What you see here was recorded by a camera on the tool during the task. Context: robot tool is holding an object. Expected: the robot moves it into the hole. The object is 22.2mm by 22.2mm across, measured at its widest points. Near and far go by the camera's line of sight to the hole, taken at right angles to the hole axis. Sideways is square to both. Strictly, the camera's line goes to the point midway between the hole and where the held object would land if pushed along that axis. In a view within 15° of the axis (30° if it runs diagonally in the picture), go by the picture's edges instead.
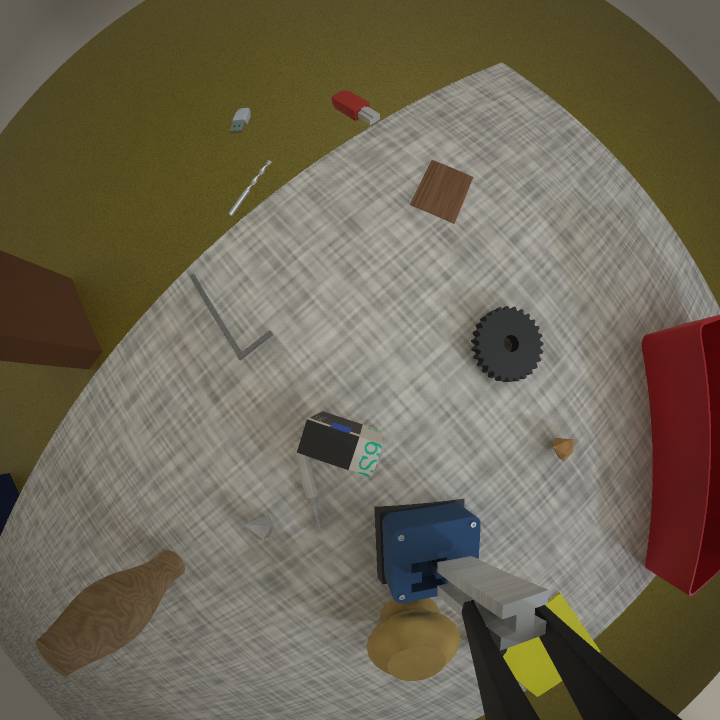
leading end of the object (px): [454, 575]
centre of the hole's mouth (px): [429, 575]
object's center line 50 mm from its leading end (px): [494, 601]
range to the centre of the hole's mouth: 22.1 cm
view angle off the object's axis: 29°
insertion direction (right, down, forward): [-0.11, 0.10, 0.99]
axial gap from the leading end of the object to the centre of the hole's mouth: 11 mm
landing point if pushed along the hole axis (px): [448, 567]
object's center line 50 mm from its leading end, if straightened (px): [492, 622]
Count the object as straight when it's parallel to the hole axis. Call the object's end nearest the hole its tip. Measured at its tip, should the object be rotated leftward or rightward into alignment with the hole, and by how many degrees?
Rightward, 7°
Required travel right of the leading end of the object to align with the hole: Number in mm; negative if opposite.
-13
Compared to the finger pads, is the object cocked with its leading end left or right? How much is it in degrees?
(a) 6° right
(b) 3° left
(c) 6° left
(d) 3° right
c
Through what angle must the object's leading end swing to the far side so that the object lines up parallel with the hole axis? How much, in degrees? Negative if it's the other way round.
-13
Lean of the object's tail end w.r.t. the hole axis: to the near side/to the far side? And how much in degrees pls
near side, 13°
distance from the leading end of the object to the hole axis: 13 mm
